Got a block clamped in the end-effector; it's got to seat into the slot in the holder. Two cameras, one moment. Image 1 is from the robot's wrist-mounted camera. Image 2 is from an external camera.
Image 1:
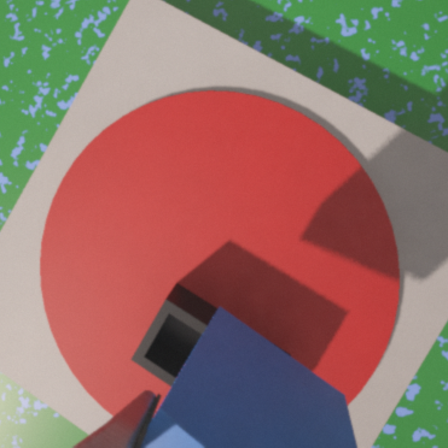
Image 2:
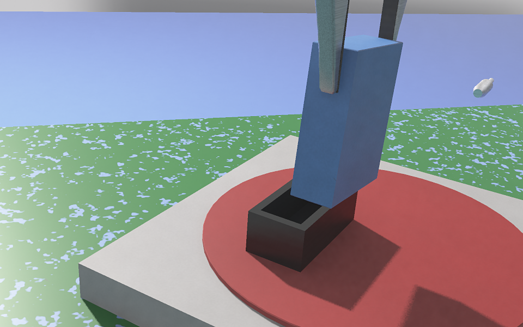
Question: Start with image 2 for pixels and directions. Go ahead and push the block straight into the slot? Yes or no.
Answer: No. Swing the block's back end 2° to the left and 6° toward the viewer, pivoting on its leading end. Shift the block 9.9 mm to the left and 15.4 mm away from the viewer. Then push it straight in.
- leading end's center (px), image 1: (265, 370)
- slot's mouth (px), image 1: (210, 370)
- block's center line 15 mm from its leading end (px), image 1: (261, 402)
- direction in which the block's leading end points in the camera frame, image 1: [0.21, 0.09, 0.97]
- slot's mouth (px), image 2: (306, 196)
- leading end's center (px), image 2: (336, 186)
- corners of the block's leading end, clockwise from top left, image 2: (290, 195), (340, 167), (376, 178), (331, 209)
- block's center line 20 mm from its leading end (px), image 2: (345, 130)
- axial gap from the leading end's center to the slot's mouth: 12.8 mm
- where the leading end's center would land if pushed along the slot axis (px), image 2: (331, 219)
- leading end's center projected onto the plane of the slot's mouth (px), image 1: (264, 347)
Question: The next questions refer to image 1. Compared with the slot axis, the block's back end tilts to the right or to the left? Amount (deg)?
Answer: 6° left
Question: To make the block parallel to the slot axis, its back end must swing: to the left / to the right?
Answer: right
